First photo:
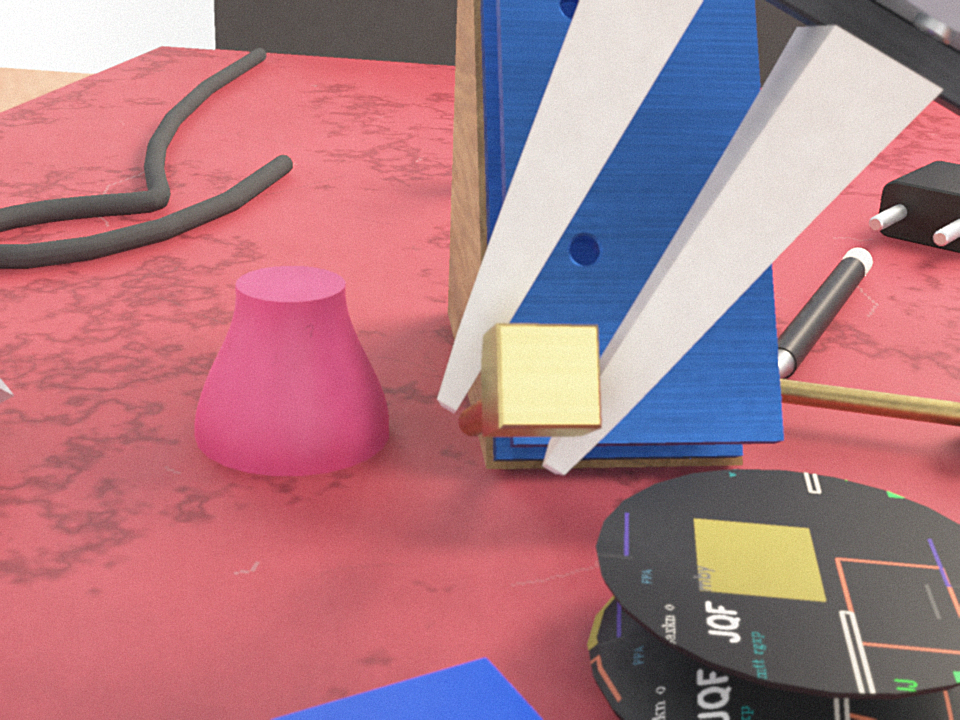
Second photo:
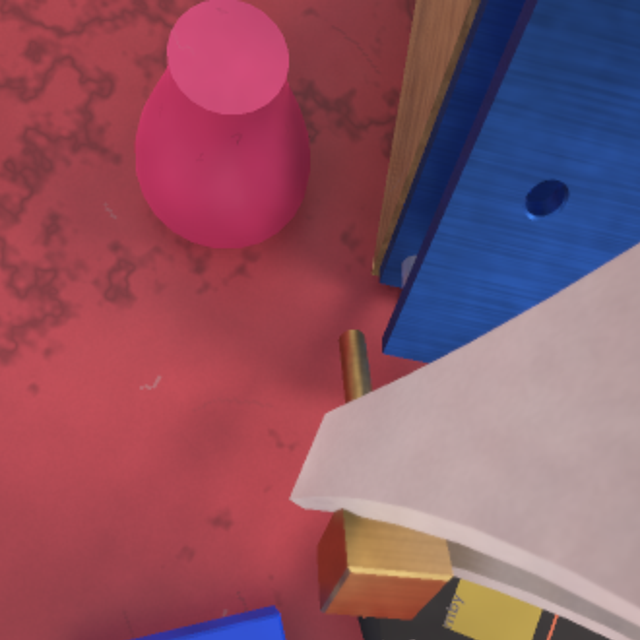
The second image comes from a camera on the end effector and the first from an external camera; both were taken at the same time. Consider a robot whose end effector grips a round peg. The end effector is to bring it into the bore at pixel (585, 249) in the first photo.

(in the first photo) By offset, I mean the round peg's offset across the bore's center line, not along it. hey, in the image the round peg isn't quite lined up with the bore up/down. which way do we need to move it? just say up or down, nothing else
up
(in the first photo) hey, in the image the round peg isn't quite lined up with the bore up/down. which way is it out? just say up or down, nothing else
down
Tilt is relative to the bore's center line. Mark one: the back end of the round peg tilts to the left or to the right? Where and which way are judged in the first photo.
right
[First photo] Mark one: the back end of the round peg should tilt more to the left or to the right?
left
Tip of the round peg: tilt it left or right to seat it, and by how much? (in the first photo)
Right by 5°
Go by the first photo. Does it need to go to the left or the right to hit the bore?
right
